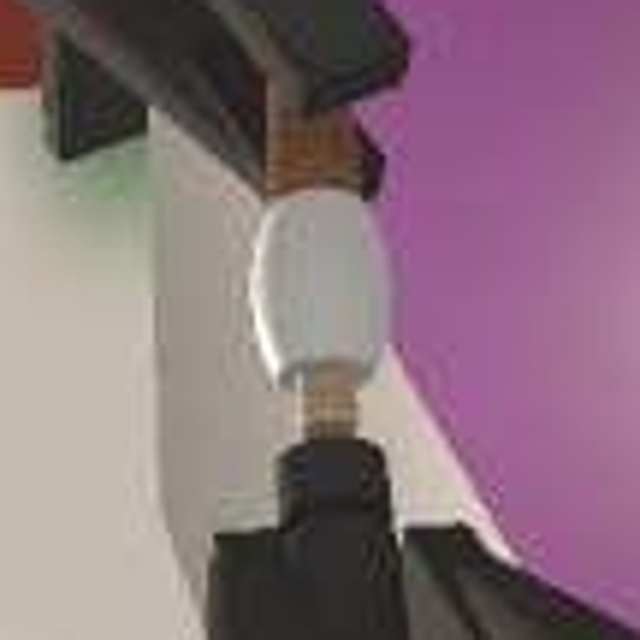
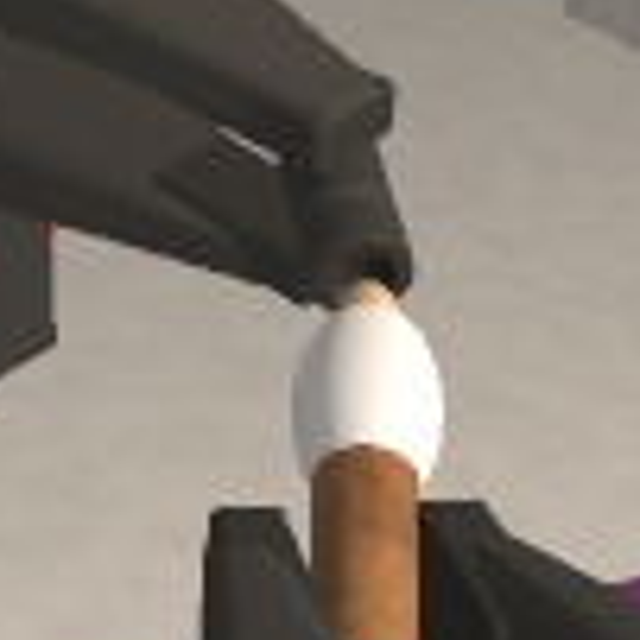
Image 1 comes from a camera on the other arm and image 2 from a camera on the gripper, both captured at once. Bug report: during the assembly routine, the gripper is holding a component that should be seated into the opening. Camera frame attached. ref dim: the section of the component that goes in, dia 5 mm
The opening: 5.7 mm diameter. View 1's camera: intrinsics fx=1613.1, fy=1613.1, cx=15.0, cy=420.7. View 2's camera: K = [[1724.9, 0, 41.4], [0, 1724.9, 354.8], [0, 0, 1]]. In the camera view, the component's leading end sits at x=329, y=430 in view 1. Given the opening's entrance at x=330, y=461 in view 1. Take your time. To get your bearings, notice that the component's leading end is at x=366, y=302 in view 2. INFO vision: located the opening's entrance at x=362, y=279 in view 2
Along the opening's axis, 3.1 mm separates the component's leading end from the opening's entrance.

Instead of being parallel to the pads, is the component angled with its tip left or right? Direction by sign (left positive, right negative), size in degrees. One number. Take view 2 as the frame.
-10
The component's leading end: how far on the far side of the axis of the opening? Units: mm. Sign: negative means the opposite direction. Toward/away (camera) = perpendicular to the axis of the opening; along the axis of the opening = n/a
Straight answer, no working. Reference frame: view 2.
0.1
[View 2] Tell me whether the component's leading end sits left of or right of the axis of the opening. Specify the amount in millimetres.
Left, 0.2 mm
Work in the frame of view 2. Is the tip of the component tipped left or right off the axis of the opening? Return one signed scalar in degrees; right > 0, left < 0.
10
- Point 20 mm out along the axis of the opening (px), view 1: x=309, y=276
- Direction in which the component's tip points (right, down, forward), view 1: [-0.02, 0.93, -0.37]
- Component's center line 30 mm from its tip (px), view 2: x=364, y=562
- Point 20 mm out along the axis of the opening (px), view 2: x=406, y=436
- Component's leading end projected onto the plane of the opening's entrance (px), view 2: x=360, y=280
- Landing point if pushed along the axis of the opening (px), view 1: x=332, y=460
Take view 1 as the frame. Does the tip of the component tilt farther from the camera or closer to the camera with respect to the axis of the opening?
Farther
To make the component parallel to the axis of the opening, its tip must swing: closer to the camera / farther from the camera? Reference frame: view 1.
Closer
